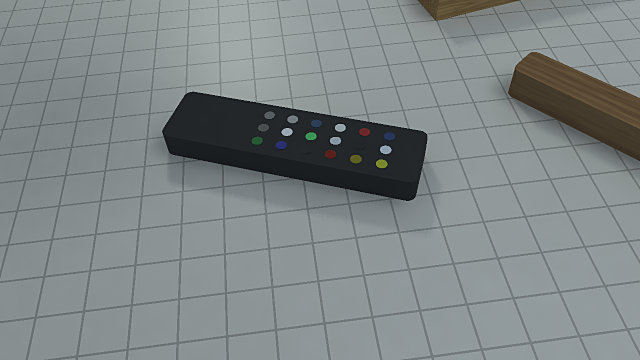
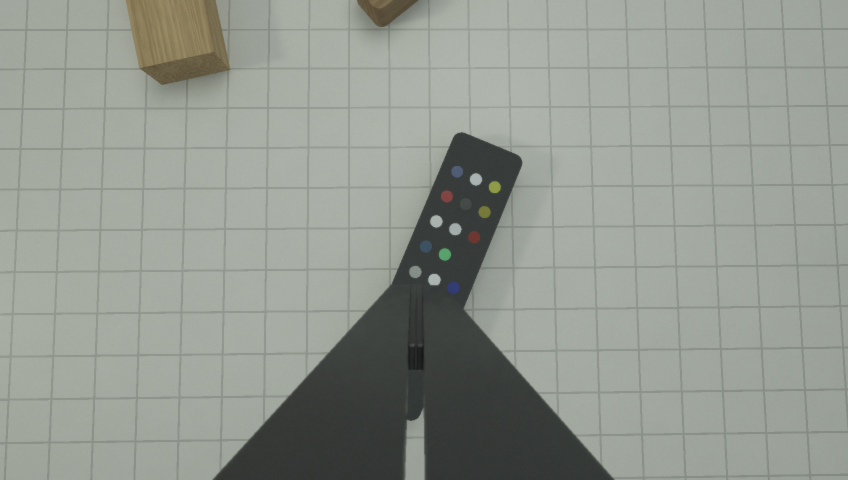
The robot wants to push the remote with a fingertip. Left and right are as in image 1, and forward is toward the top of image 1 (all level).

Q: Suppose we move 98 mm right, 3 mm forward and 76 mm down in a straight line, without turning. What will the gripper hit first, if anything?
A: Nothing
